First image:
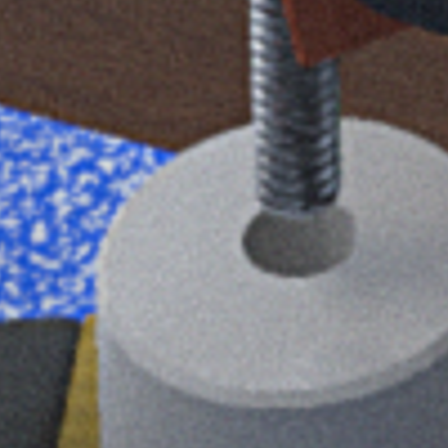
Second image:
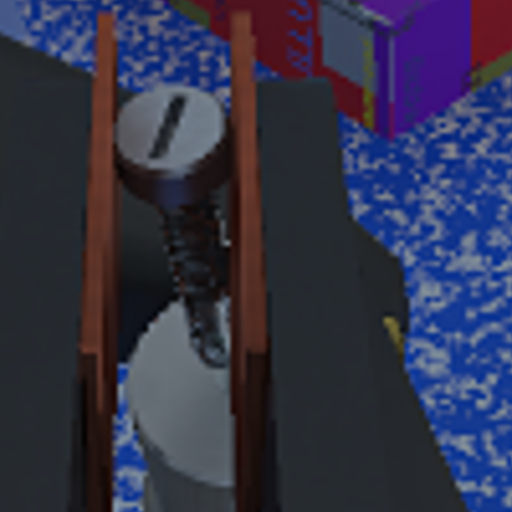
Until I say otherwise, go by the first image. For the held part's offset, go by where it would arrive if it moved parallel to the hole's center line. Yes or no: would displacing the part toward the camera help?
No
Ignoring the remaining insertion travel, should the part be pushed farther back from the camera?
Yes.
